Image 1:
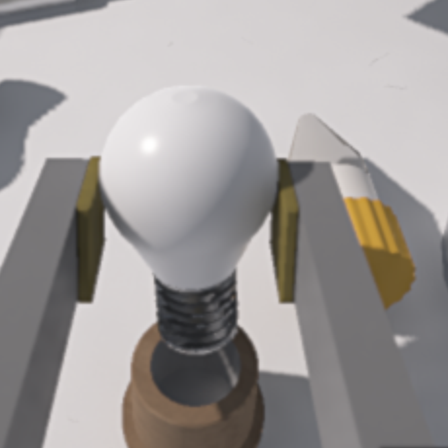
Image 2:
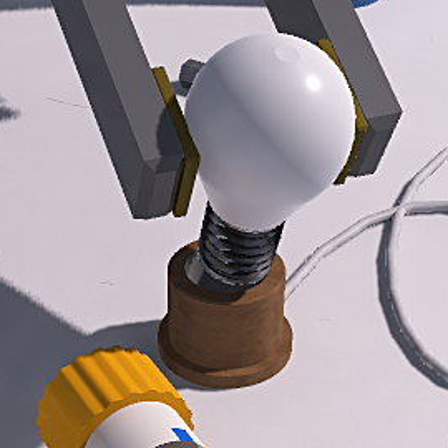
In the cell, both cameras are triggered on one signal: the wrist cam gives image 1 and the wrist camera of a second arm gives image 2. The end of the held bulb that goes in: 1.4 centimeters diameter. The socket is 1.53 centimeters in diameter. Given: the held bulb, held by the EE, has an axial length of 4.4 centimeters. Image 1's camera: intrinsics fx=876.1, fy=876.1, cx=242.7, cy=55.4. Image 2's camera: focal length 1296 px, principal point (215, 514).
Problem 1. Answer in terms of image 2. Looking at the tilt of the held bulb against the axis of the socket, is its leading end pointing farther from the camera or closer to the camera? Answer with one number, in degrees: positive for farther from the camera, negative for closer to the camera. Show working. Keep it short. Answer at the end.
If it were straight, the held bulb would be seen about 56° from end-on
It's seen about 45° from end-on
Its rear end leans 56 - 45 = 11° closer to the camera, so its leading end points farther from the camera
Answer: 11

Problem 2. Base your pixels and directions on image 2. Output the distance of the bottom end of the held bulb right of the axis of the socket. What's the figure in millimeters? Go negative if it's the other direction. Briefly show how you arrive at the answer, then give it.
Leading end at (234, 258), socket at (226, 267)
Gap along the axis ≈ 4.9 mm
Pushed straight in, it lands at (233, 280)
Its miss has a component of 7.2 px right
Scale that way ≈ 5.49 px/mm
Offset = 7.2 / 5.49 = 1.3 mm
Answer: 1.3

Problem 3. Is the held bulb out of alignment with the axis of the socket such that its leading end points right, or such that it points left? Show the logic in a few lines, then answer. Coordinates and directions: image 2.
Leading end at (234, 258)
30 mm back along its center line: (268, 126)
If it were straight, that would be at (238, 102)
The difference has a component of 30.1 px right
At about 6.23 px/mm, that's 30.1 / 6.23 = 4.8 mm
Its rear end leans asin(4.8 / 30) = 9° that way, so its leading end points left
Answer: Left

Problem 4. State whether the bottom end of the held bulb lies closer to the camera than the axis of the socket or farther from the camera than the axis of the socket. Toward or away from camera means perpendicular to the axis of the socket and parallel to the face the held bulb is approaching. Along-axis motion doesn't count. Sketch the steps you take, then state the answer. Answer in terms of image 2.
Image 2: leading end at (234, 258), socket at (226, 267)
Image 1: leading end at (198, 325), socket at (195, 363)
Let g be the gap along the axis, d the offset away from image 2's camera, and s the offset to the right in image 2
s ≈ 1.3 mm
In image 2 it looks 1.8 mm out along the axis: 0.82 g + 0.57 d = 1.8
In image 1 it looks 6.1 mm out along the axis: 0.51 g - 0.8 d + 0.31 s = 6.1
Solving: g = 5.0 mm, d = -4.0 mm
Answer: Closer

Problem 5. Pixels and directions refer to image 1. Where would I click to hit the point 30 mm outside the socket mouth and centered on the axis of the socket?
(199, 254)

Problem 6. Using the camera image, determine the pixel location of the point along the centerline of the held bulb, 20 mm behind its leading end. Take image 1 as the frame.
(192, 230)

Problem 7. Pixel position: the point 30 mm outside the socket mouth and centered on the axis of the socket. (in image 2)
(230, 117)

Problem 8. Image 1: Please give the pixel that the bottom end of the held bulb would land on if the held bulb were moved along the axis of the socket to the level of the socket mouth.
(197, 341)

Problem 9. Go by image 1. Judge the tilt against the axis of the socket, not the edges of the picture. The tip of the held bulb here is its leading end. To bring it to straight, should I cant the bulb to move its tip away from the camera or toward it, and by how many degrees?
Tip away from the camera, 14°

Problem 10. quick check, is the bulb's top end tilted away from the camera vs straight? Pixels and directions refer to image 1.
yes

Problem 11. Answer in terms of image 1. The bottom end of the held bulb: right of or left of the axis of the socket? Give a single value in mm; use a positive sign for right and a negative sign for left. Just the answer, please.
0.2
